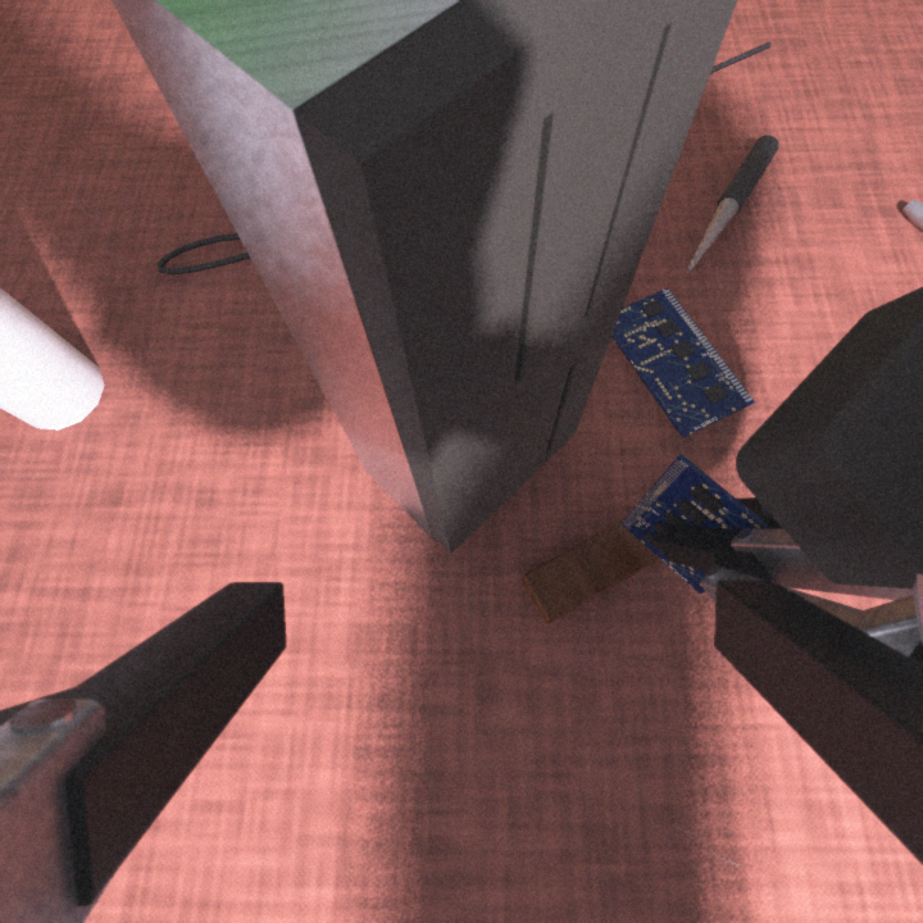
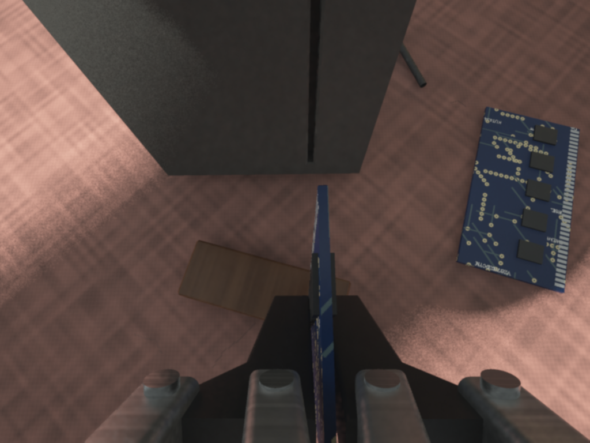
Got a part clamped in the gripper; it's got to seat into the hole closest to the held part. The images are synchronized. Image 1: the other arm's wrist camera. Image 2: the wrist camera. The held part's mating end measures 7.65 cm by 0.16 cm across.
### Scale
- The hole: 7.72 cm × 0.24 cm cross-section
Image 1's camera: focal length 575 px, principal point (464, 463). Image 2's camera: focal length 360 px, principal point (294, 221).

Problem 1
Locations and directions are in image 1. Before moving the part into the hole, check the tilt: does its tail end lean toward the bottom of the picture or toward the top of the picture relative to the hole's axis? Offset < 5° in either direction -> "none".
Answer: none
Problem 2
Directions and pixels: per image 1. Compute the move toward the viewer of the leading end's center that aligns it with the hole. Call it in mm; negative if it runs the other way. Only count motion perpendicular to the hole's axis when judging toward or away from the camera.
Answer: 0.3
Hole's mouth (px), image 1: (557, 418)
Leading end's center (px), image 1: (645, 494)
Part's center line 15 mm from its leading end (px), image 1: (678, 522)
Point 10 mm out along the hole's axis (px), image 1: (577, 435)
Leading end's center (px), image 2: (315, 245)
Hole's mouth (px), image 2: (312, 102)
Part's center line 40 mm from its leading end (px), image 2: (319, 419)
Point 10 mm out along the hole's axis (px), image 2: (313, 132)
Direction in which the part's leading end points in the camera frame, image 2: [0.00, -0.95, 0.31]
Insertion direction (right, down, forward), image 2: [0.00, -0.95, 0.31]
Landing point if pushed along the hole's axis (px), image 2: (312, 103)
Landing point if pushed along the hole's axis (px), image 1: (557, 418)
